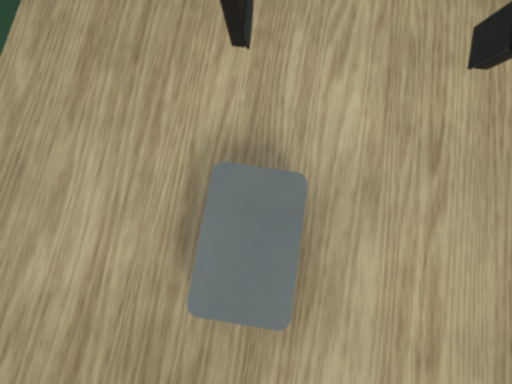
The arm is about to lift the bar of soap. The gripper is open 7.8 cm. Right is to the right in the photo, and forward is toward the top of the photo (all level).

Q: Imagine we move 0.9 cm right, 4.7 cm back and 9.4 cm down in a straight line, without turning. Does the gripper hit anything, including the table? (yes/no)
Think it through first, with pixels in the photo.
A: Path of the gripper's tip: (359, 38) to (327, 205)
Height above the table: 9.9 cm to 0.6 cm
After 8.0 cm, a finger hits the bar of soap at (264, 185).
Answer: yes
